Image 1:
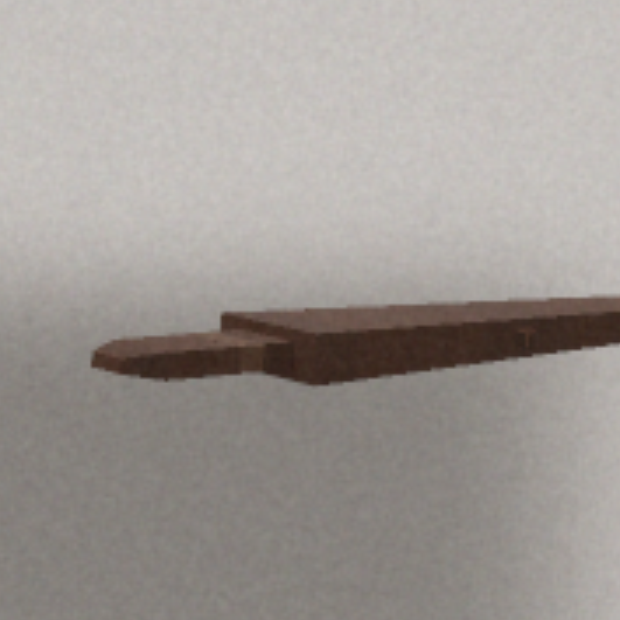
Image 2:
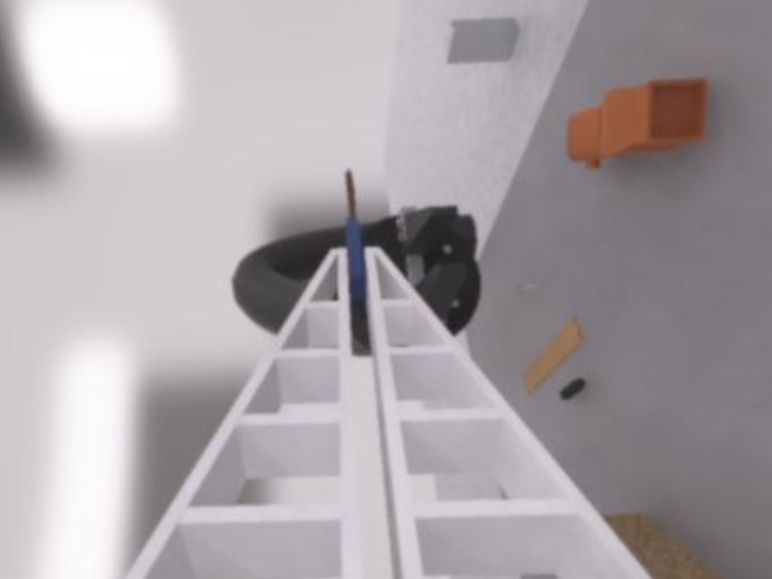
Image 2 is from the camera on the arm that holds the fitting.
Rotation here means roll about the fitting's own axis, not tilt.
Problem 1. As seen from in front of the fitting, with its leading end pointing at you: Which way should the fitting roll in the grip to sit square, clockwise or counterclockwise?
counterclockwise
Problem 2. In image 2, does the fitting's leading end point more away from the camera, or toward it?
away
